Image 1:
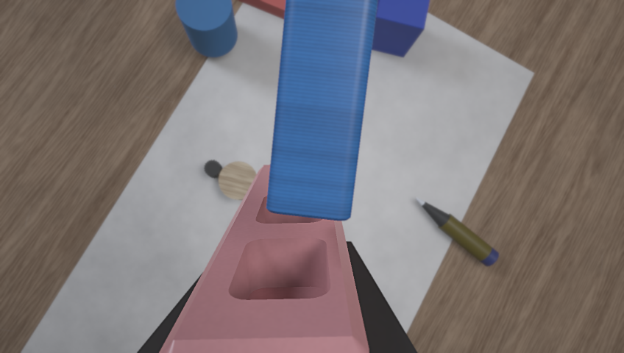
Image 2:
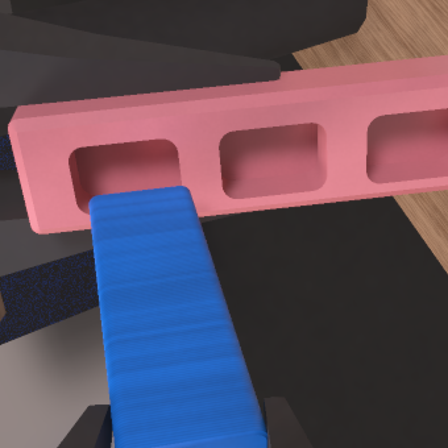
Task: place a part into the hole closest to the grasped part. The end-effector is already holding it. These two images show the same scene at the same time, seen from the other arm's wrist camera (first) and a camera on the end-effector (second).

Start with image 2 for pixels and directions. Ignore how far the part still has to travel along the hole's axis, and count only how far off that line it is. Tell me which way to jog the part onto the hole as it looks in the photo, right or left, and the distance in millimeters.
Left, 3 millimeters

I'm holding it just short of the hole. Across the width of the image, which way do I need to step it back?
To the left.

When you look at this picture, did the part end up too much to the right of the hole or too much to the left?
right

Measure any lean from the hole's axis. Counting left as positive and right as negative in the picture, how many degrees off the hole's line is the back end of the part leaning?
-7°

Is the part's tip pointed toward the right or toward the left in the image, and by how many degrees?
Toward the left, 7°

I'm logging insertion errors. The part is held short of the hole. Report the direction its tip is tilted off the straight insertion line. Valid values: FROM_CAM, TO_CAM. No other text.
TO_CAM

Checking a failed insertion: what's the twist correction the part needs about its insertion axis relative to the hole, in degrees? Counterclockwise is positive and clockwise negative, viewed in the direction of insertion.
3°

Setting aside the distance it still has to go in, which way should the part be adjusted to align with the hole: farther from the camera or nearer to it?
Nearer

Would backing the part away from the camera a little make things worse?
Yes
